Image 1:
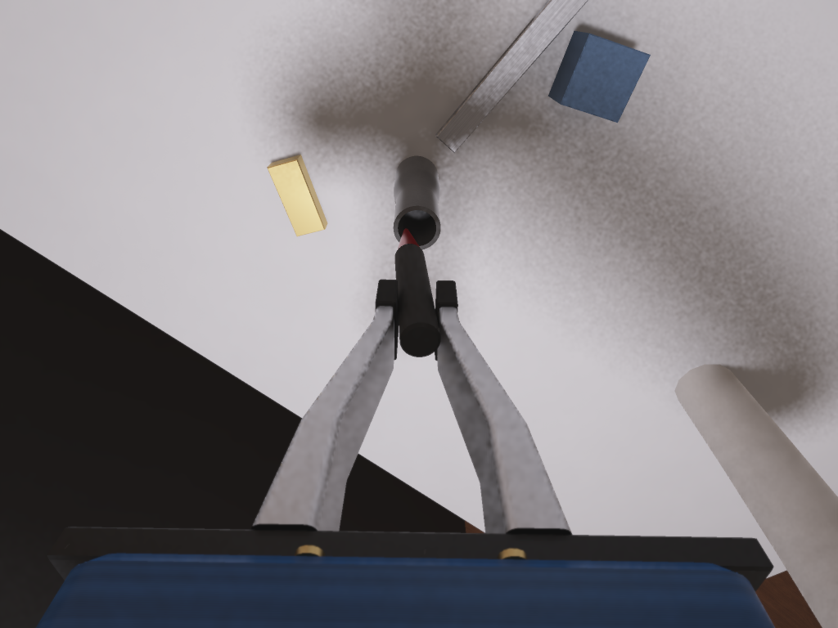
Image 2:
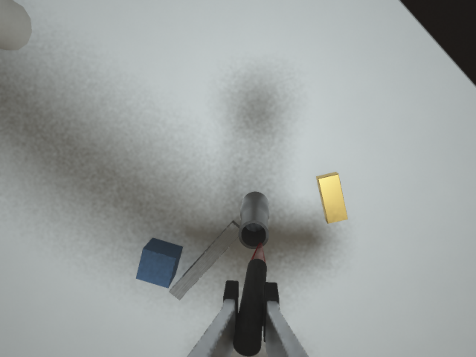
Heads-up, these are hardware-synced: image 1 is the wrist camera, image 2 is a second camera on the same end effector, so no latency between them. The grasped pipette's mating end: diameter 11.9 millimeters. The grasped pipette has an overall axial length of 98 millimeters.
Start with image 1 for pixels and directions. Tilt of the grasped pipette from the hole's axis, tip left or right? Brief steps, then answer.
Tip at (406, 230)
50 mm back along its center line: (411, 275)
If it were straight, that would be at (404, 281)
The difference has a component of 7.7 px right
At about 2.59 px/mm, that's 7.7 / 2.59 = 3.0 mm
Its back end leans asin(3.0 / 50) = 3° that way, so its tip points left
So: Left
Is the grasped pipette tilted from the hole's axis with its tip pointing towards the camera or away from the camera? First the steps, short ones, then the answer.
If it were straight, the grasped pipette would be seen about 23° from end-on
It's seen about 20° from end-on
Its back end leans 23 - 20 = 3° towards the camera, so its tip points away from the camera
So: Away
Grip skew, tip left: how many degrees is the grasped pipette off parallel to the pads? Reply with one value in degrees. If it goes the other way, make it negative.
4
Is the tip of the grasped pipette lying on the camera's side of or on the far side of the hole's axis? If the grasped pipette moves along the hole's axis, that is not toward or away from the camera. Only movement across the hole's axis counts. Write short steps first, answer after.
Image 1: tip at (406, 230), hole at (417, 228)
Image 2: tip at (260, 243), hole at (253, 234)
Let g be the gap along the axis, d the offset away from image 1's camera, and s the offset to the right in image 1
s ≈ -5.3 mm
In image 1 it looks 1.0 mm out along the axis: 0.38 g + 0.92 d + 0.03 s = 1.0
In image 2 it looks 6.1 mm out along the axis: 0.37 g - 0.93 d + 0.02 s = 6.1
Solving: g = 9.8 mm, d = -2.8 mm
So: Camera's side
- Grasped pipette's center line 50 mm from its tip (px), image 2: (255, 282)
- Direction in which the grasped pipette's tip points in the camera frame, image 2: [0.13, -0.25, 0.96]
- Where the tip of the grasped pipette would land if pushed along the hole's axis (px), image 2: (260, 238)
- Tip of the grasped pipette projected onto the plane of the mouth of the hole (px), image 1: (406, 223)
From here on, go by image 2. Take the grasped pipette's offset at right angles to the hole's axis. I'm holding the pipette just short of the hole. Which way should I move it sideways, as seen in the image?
Left.
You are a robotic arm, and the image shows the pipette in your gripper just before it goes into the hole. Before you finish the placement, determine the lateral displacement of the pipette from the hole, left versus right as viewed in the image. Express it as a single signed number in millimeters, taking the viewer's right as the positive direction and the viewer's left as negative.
+5.3 mm
